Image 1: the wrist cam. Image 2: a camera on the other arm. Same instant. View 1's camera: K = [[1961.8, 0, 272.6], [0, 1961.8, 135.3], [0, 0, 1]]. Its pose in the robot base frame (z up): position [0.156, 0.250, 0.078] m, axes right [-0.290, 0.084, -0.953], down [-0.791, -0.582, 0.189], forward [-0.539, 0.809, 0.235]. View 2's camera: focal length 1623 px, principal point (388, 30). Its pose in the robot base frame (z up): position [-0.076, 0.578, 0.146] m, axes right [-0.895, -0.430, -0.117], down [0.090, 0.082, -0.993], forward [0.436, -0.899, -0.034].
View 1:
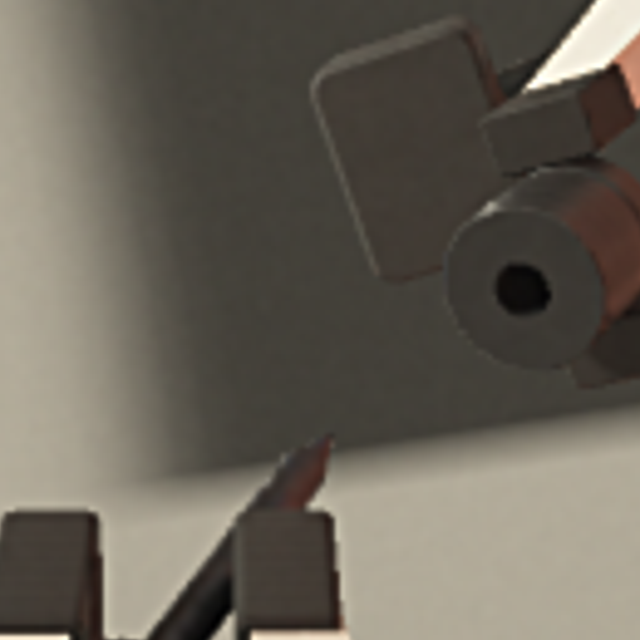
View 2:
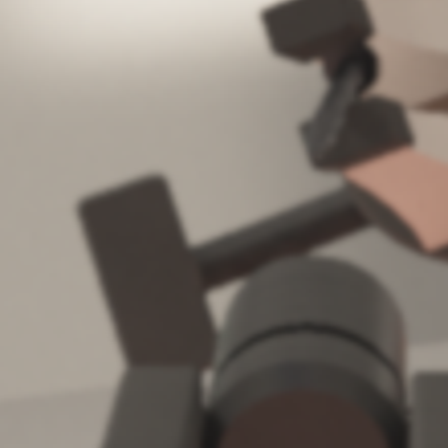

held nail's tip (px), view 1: (329, 436)
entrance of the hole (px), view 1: (522, 290)
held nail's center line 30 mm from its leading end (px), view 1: (193, 618)
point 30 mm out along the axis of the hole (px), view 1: (417, 386)
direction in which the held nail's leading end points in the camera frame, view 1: [0.39, -0.36, 0.85]
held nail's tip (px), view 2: (310, 157)
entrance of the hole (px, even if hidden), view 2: (313, 336)
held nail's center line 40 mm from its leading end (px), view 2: (351, 67)
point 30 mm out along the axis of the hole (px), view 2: (323, 216)
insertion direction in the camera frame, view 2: [0.00, 0.33, -0.94]
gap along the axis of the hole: 48.8 mm
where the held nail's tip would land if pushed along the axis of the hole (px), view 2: (291, 337)
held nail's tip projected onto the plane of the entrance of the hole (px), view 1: (516, 271)
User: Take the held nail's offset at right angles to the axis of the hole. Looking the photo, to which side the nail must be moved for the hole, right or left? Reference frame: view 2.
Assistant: Right
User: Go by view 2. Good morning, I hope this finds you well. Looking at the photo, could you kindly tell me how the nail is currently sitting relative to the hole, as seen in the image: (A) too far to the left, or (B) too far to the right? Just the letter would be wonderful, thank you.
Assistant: A
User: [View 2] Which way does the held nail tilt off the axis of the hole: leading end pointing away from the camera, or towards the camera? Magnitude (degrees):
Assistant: towards, 1°
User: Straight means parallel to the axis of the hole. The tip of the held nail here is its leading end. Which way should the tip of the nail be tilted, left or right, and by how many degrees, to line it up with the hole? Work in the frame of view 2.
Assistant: Right, 7 degrees
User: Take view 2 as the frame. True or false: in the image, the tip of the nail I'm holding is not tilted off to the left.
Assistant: False
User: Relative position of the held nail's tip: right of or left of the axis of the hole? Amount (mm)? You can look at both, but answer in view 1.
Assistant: left, 0.8 mm
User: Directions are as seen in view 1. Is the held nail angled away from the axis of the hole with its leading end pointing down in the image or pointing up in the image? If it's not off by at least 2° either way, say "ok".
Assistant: up
